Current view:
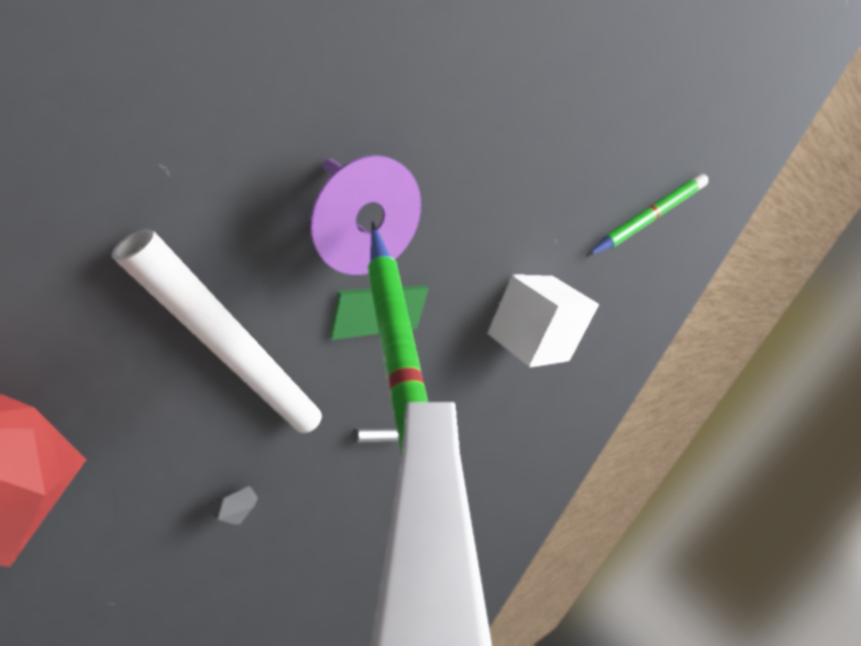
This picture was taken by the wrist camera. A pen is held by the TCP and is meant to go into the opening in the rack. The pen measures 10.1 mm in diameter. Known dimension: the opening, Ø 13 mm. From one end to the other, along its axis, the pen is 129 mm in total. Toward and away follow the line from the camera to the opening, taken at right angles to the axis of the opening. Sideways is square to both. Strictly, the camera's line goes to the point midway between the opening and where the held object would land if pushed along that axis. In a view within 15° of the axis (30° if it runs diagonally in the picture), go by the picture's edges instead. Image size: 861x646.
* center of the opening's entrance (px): [370, 218]
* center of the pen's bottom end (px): [372, 222]
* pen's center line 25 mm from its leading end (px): [383, 272]
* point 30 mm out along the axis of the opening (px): [414, 250]
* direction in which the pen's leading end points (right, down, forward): [-0.21, -0.80, 0.56]
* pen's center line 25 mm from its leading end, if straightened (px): [409, 250]
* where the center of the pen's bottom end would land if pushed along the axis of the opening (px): [364, 216]
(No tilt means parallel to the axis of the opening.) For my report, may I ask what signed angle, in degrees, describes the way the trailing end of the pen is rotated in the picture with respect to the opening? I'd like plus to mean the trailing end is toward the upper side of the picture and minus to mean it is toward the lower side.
-27°
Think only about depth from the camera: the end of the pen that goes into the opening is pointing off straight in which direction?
Away from the camera
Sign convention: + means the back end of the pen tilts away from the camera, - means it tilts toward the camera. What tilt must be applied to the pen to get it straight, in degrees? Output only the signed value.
+4
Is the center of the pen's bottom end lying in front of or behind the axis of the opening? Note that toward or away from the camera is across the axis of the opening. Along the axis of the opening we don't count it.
in front
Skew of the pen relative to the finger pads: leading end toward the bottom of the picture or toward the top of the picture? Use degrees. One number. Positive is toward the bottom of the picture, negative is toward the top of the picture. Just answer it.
-28
